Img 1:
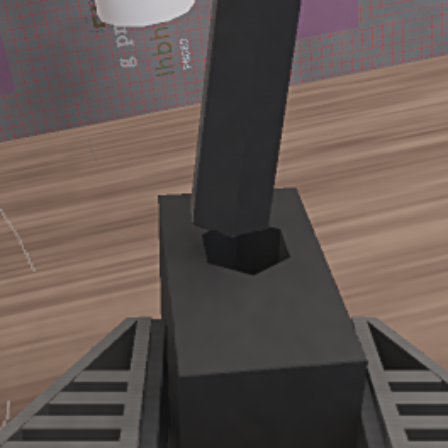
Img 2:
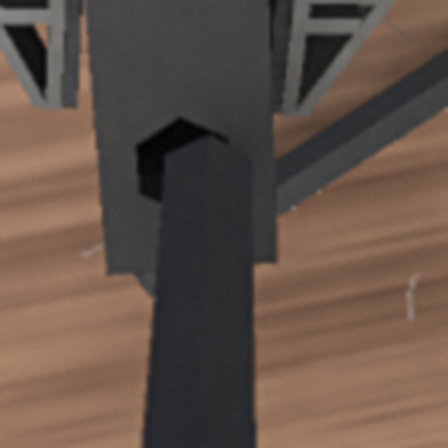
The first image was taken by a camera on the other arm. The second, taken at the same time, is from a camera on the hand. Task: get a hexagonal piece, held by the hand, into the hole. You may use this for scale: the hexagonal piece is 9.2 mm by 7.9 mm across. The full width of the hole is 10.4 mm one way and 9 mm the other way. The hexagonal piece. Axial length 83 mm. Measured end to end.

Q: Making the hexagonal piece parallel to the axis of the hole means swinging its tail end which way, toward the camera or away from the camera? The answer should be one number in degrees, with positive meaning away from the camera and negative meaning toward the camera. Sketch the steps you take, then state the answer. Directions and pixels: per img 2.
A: If it were straight, the hexagonal piece would be seen about 24° from end-on
It's seen about 30° from end-on
Its tail end leans 30 - 24 = 6° away from the camera, so its tip points toward the camera
Final answer: -6

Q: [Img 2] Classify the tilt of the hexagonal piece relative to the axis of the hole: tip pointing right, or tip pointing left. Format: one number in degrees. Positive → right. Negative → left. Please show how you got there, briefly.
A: Tip at (208, 175)
30 mm back along its center line: (201, 376)
If it were straight, that would be at (244, 334)
The difference has a component of 51.0 px left
At about 13.36 px/mm, that's 51.0 / 13.36 = 3.8 mm
Its tail end leans asin(3.8 / 30) = 7° that way, so its tip points right
Final answer: 7

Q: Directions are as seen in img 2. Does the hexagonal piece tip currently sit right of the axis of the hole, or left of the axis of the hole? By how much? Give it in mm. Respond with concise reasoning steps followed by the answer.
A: Tip at (208, 175), hole at (183, 166)
Gap along the axis ≈ 4.1 mm
Pushed straight in, it lands at (204, 158)
Its miss has a component of 22.1 px right
Scale that way ≈ 10.39 px/mm
Offset = 22.1 / 10.39 = 2.1 mm
Final answer: 2.1 mm right

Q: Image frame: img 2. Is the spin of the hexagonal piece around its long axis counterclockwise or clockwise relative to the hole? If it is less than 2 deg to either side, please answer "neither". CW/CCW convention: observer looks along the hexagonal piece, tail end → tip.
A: clockwise

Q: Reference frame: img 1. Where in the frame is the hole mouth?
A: (245, 245)

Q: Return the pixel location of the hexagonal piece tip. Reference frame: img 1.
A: (228, 218)

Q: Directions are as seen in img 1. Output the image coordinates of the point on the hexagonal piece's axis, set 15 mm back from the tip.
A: (245, 84)

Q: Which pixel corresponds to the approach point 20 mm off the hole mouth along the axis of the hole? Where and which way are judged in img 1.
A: (251, 79)

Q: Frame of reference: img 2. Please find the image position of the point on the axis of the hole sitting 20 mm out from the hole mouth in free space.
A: (201, 258)

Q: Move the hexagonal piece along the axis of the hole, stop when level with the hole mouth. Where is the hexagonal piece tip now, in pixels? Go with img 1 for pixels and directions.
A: (227, 250)
